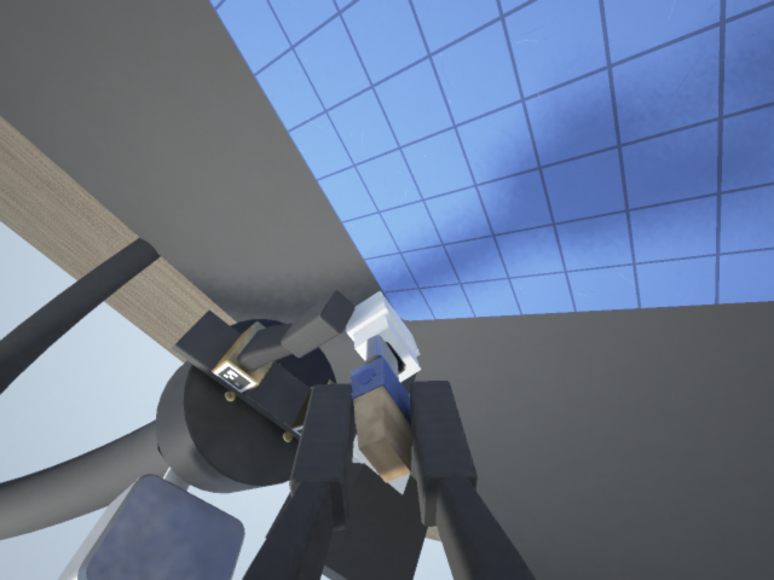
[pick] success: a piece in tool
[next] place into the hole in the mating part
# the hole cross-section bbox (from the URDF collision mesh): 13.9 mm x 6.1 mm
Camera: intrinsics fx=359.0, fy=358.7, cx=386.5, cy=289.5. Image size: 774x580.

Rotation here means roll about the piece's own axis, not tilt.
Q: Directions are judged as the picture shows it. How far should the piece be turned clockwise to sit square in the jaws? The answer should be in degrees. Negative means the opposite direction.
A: 27.9
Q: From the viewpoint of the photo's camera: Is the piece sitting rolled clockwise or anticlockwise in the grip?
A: anticlockwise
